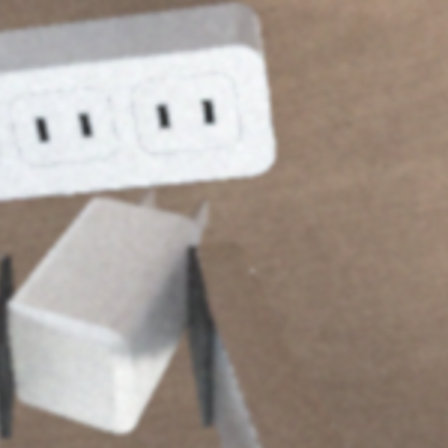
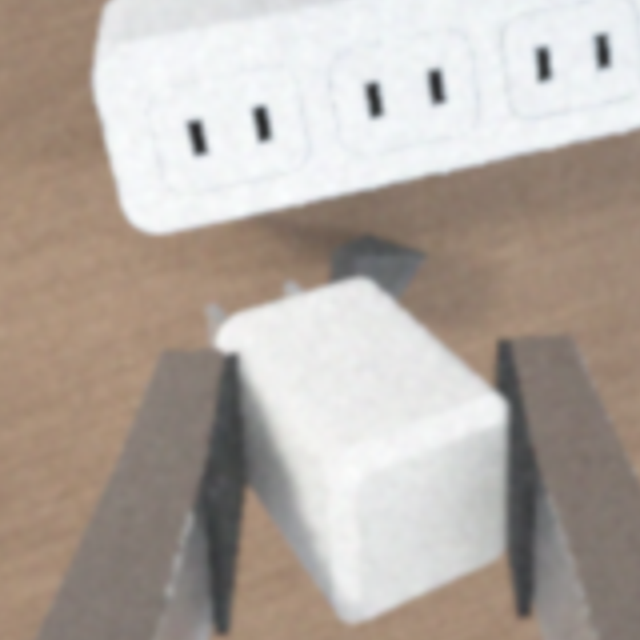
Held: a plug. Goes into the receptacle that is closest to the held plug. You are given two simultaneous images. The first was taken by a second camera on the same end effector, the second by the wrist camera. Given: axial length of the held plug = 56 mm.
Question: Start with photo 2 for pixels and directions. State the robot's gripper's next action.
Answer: Tilt the plug's tail end 19.2° to the left, pivoting on its leading end. Turn it 7.8° anticlockwise, as seen from its tail end. Move the plug 0.0059 m nearer to the camera. Then slide it straight in.
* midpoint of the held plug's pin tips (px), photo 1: (178, 202)
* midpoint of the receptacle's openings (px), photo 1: (186, 114)
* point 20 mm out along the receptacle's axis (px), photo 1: (183, 149)
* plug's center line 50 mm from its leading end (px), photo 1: (77, 354)
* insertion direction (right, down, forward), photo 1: [0.09, -0.40, 0.91]
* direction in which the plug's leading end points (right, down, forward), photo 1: [0.41, -0.42, 0.81]
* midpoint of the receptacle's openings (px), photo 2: (230, 131)
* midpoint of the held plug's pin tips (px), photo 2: (250, 311)
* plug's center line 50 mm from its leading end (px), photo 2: (410, 490)
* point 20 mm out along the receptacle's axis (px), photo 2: (235, 176)
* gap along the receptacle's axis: 0.0550 m
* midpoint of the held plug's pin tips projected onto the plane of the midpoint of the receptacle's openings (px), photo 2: (232, 158)
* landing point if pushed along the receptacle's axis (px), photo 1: (185, 95)
